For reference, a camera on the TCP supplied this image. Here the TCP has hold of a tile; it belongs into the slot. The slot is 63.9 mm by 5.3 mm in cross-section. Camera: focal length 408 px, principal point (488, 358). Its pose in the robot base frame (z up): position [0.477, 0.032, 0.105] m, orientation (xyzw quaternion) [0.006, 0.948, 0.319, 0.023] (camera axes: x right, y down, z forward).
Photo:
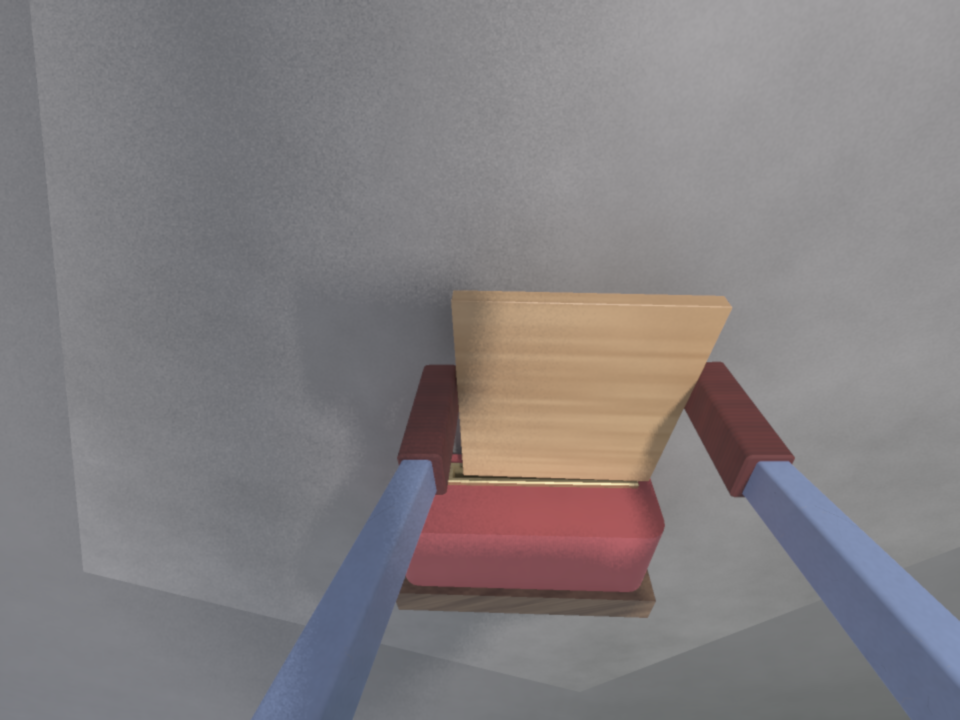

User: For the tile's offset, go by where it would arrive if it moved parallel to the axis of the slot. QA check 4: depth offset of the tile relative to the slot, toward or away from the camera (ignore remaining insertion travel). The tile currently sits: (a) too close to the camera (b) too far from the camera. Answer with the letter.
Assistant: a
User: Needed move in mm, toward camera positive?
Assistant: -1.9 mm
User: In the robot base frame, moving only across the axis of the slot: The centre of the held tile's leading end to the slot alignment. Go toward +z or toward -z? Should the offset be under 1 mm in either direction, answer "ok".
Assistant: -z
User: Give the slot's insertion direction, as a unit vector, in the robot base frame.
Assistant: [0.00, 1.00, 0.00]
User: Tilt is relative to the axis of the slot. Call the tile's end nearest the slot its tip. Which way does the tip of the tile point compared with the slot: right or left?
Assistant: Left
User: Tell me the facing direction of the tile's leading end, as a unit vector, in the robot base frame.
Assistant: [0.03, 1.00, -0.08]
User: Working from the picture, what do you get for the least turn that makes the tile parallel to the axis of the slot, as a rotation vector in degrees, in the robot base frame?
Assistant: [5, 0, 2]
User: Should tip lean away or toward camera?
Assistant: toward
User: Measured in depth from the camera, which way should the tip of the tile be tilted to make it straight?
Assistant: Toward the camera
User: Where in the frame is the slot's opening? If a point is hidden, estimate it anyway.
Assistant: (541, 473)
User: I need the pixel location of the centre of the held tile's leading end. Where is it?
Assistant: (555, 472)
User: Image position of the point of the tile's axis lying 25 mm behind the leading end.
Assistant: (563, 426)
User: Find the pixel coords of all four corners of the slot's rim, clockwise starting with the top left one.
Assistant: (453, 465), (629, 468), (633, 480), (452, 477)
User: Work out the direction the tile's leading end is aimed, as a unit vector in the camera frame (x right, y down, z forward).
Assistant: [0.00, 0.74, 0.67]
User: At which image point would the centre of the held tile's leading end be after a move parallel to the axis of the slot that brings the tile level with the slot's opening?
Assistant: (554, 479)
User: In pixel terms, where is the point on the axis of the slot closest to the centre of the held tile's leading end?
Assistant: (542, 465)
